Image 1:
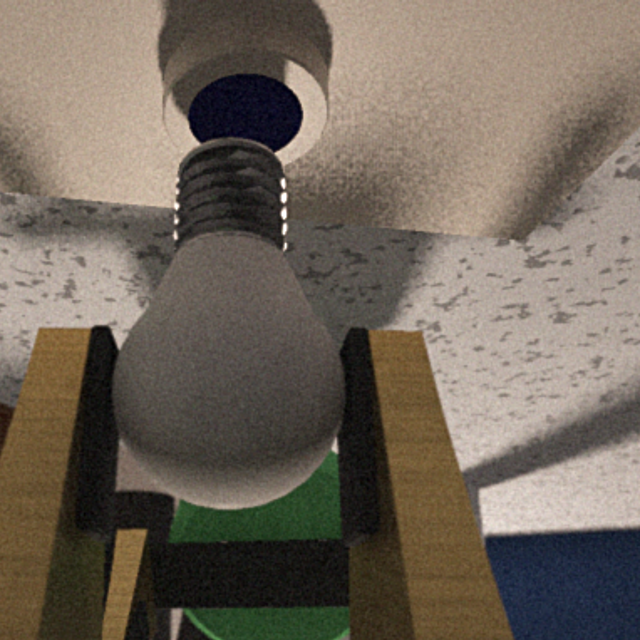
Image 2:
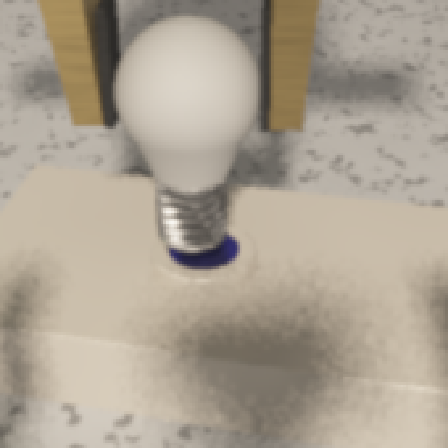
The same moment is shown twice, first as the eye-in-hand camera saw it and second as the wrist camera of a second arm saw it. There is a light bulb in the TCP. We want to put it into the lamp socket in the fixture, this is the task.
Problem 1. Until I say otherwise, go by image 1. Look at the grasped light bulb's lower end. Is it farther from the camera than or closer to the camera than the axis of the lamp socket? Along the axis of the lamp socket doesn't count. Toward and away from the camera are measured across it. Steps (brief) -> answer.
Image 1: leading end at (230, 173), lamp socket at (245, 120)
Image 2: leading end at (192, 232), lamp socket at (203, 248)
Let g be the gap along the axis, d the offset away from image 1's camera, and s the offset to the right in image 1
s ≈ -2.2 mm
In image 1 it looks 7.5 mm out along the axis: 0.73 g + 0.68 d + 0.01 s = 7.5
In image 2 it looks 3.9 mm out along the axis: 0.82 g - 0.57 d - 0.05 s = 3.9
Solving: g = 7.1 mm, d = 3.5 mm
=> farther
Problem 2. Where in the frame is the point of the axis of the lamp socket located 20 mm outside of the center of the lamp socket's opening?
(244, 231)
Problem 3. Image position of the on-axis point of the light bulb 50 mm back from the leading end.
(227, 491)
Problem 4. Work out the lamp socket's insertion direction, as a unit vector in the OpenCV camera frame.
[0.02, -0.94, 0.33]
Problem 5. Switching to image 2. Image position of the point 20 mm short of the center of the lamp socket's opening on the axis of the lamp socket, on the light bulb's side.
(202, 177)
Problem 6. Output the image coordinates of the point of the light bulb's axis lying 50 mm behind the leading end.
(186, 30)
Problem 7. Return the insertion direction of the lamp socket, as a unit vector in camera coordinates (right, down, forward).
[0.03, 0.81, 0.59]
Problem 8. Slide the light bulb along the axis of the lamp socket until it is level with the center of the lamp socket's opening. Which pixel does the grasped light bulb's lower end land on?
(193, 256)
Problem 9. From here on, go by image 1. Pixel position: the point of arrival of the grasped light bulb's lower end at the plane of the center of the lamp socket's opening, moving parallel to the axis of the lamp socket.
(231, 136)
